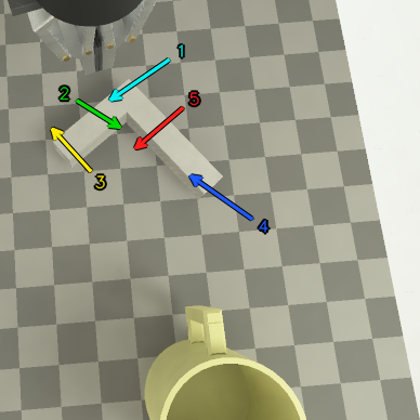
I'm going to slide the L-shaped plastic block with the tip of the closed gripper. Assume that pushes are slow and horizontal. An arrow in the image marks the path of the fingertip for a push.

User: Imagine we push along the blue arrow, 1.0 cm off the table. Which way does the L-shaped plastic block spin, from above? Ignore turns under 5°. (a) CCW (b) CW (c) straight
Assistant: c
